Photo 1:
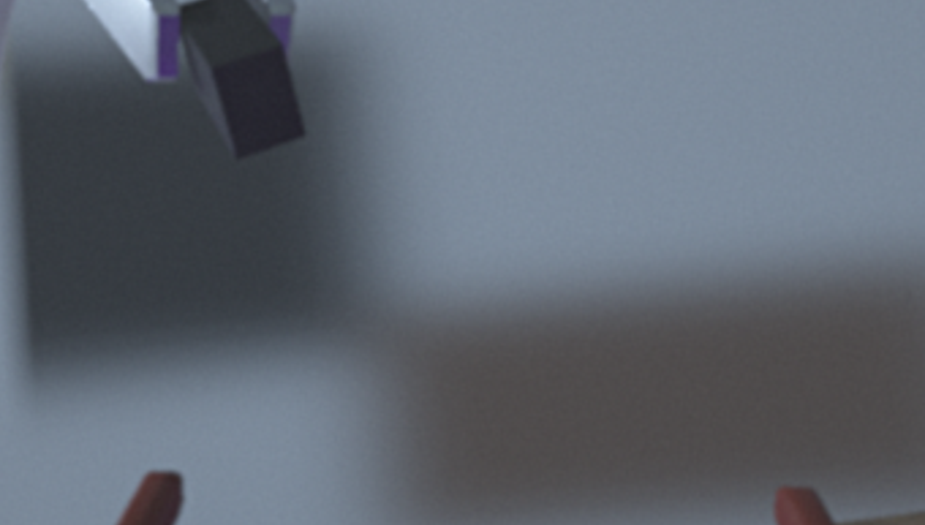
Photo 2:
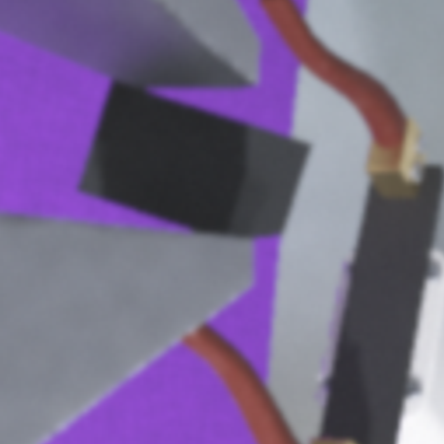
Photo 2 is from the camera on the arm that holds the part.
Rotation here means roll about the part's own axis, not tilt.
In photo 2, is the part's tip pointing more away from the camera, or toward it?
away
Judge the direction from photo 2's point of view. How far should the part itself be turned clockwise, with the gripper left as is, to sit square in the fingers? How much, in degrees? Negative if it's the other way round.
-17
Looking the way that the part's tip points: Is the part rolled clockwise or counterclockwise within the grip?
clockwise
